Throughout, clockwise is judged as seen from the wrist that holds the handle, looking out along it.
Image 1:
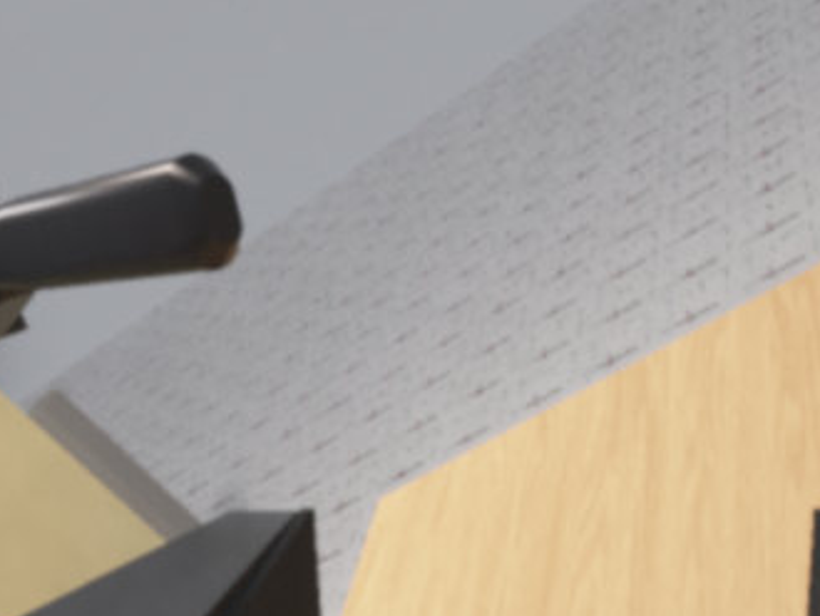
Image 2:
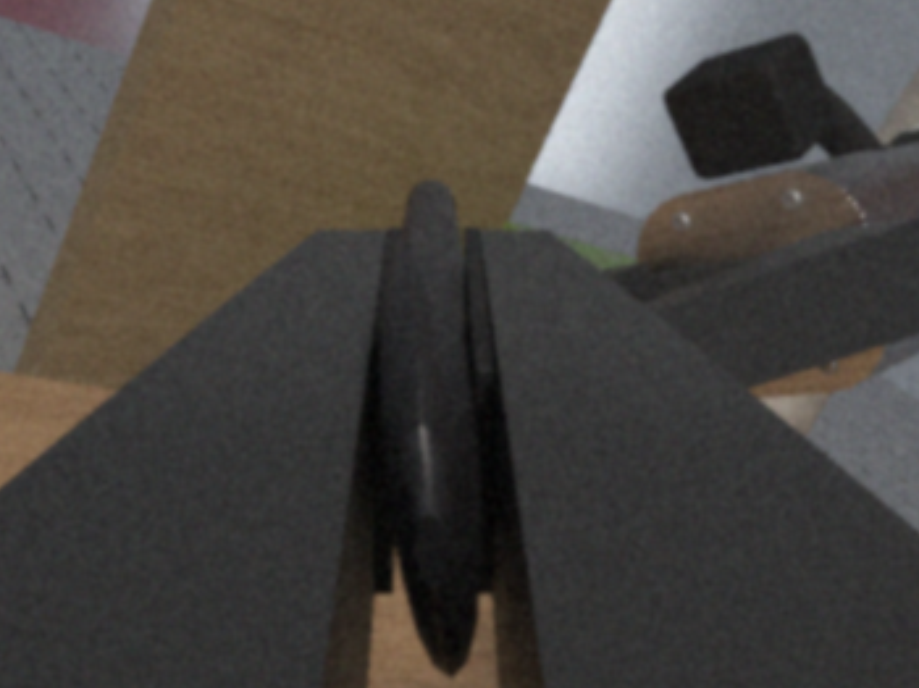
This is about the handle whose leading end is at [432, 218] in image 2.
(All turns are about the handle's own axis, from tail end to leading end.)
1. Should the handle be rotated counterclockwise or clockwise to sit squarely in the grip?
Clockwise
